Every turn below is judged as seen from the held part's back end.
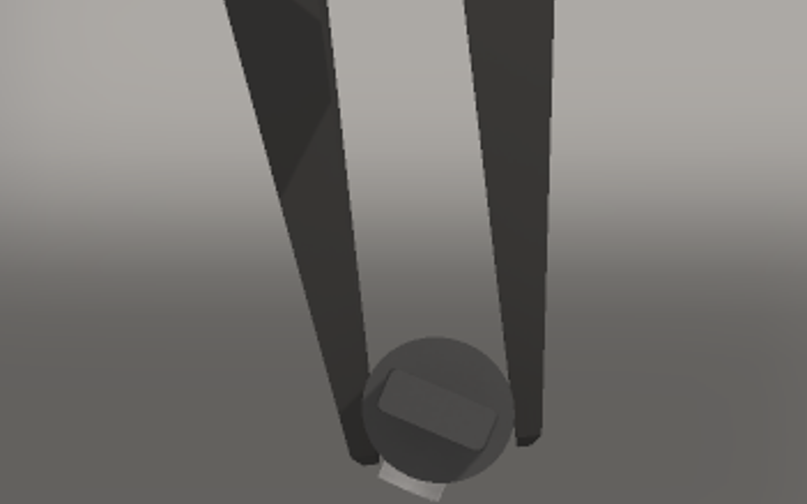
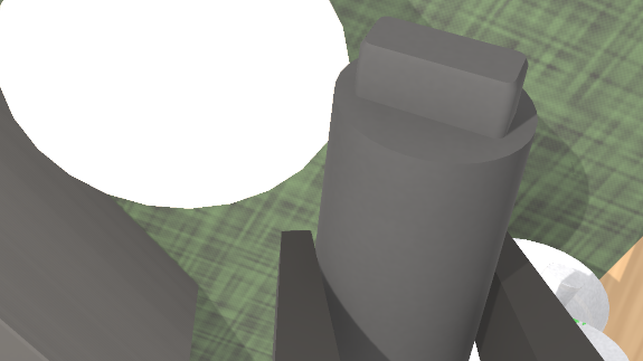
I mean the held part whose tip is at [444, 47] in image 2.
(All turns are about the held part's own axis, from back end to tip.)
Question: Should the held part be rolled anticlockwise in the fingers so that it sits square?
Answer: No

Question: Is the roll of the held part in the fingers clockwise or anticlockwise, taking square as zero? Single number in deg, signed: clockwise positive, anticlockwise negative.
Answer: -30.0
